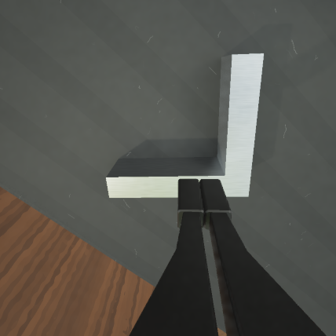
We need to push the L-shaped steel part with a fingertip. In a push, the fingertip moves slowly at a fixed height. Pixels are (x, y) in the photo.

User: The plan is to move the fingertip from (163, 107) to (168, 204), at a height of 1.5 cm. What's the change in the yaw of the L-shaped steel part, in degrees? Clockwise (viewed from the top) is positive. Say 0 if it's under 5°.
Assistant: -21
